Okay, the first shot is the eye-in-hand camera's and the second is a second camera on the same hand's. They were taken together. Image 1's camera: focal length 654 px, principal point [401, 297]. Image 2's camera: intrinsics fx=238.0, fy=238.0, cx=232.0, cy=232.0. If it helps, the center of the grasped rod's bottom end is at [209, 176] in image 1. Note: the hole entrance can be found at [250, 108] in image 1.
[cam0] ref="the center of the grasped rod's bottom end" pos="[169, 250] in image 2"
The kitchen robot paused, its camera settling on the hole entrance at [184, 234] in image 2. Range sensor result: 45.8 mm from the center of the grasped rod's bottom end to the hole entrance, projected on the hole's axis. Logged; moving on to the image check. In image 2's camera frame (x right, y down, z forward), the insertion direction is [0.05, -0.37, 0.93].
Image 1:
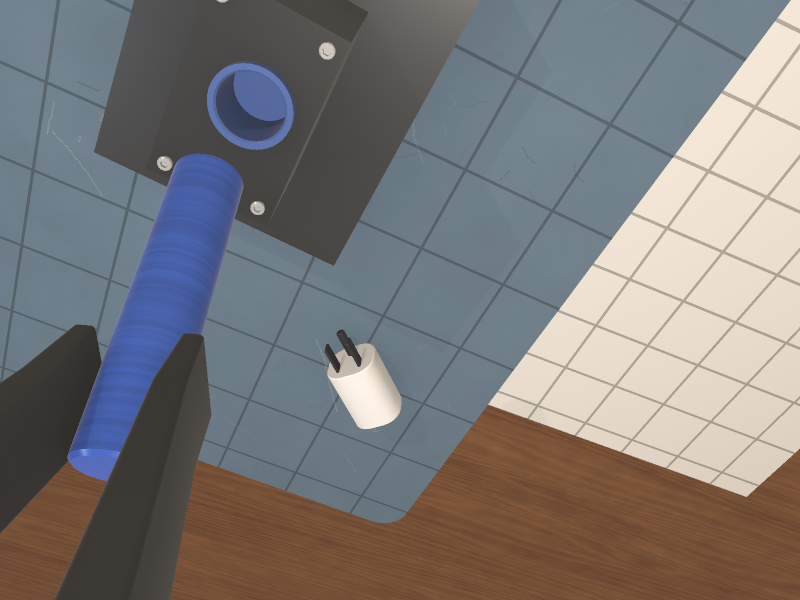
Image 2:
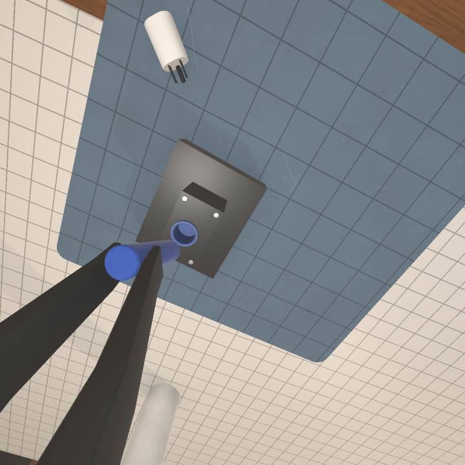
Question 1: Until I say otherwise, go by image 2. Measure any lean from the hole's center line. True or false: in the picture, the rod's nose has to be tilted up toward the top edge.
True
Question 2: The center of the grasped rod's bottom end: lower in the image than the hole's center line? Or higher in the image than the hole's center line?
Higher
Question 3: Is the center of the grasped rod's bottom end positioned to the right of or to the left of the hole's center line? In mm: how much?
Left, 0.6 mm
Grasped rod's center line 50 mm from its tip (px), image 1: [157, 339]
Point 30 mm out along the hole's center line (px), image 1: [222, 141]
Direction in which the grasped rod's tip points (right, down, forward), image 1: [0.07, -0.82, 0.56]
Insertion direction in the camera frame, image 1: [0.06, -0.55, 0.83]
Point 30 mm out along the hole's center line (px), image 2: [175, 246]
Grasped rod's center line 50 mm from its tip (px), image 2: [145, 256]
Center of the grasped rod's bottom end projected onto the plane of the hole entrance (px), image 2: [183, 230]
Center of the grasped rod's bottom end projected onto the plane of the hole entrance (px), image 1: [253, 120]
